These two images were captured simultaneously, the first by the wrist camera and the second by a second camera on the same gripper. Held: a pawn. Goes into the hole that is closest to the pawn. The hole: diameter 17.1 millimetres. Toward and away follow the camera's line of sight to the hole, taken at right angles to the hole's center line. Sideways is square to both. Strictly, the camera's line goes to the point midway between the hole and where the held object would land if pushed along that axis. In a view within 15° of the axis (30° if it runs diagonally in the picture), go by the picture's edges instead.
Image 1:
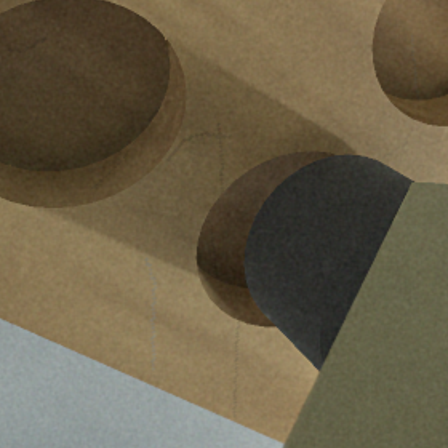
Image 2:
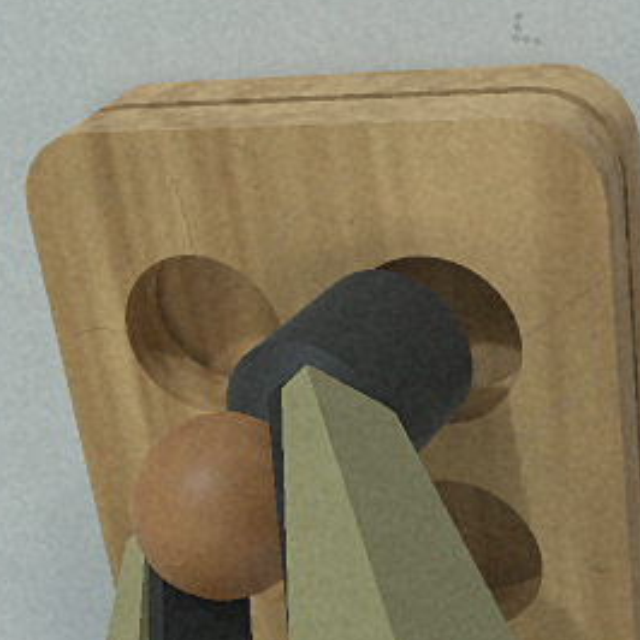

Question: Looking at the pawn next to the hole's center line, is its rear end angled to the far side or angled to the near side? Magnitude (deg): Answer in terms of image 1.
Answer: 3.0 degrees to the near side
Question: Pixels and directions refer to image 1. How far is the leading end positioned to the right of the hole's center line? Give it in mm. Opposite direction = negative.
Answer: +2.5
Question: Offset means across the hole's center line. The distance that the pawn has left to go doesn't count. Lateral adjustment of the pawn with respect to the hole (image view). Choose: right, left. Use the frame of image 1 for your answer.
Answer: Left
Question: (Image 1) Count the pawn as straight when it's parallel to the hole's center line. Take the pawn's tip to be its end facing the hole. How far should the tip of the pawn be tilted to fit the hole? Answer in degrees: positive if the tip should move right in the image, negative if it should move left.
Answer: +8.8°
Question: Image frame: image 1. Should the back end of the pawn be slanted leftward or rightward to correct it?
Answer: It should be slanted leftward.
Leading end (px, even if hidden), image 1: [333, 242]
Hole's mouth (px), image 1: [296, 240]
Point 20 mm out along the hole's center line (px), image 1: [375, 366]
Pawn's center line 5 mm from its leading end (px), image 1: [358, 262]
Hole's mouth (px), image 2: [430, 342]
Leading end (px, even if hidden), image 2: [393, 349]
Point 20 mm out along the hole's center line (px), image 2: [358, 449]
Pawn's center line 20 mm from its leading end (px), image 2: [279, 454]
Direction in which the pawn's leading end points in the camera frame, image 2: [0.53, -0.43, 0.73]
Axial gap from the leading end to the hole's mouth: 3.5 mm
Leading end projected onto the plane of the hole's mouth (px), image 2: [405, 332]
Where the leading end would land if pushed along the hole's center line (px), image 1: [320, 224]
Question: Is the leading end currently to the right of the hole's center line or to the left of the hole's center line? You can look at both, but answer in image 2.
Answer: Left
